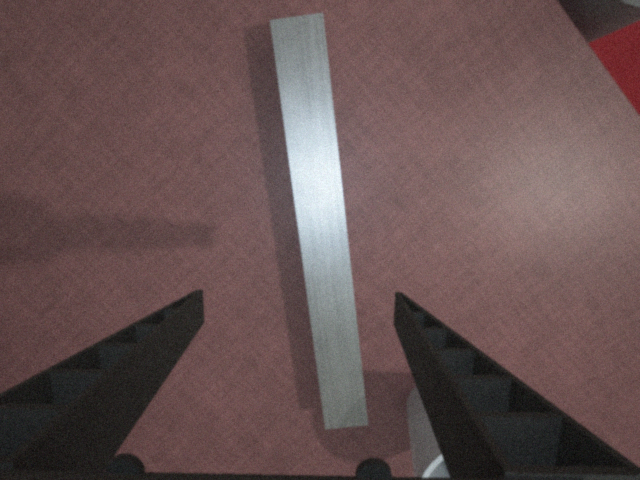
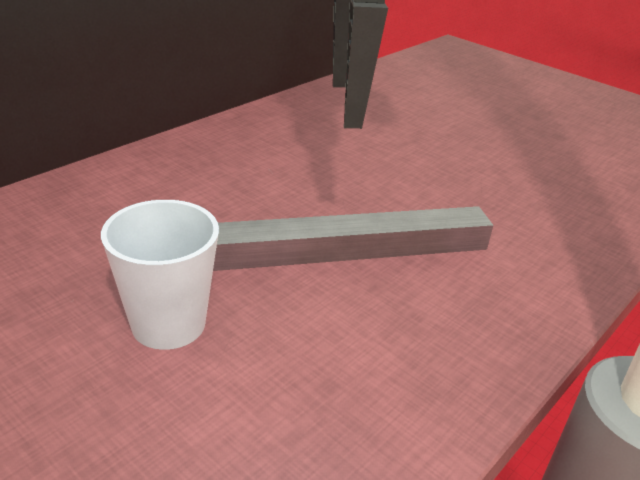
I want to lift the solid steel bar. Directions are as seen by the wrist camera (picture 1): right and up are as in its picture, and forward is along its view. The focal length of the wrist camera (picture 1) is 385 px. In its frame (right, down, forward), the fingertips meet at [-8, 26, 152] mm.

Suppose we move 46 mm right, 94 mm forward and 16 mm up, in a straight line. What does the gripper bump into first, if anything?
Nothing

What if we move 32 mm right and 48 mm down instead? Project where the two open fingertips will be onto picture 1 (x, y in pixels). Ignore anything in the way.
[284, 427] and [475, 430]

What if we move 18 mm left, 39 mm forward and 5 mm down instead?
[191, 302] and [342, 304]

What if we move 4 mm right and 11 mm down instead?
[213, 334] and [403, 337]

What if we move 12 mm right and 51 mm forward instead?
[254, 289] and [397, 291]

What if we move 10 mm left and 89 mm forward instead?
[230, 281] and [350, 283]

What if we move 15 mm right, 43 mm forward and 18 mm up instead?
[259, 256] and [407, 257]

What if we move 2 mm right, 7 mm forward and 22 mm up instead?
[213, 248] and [395, 250]

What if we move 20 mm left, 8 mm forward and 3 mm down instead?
[161, 309] and [342, 312]
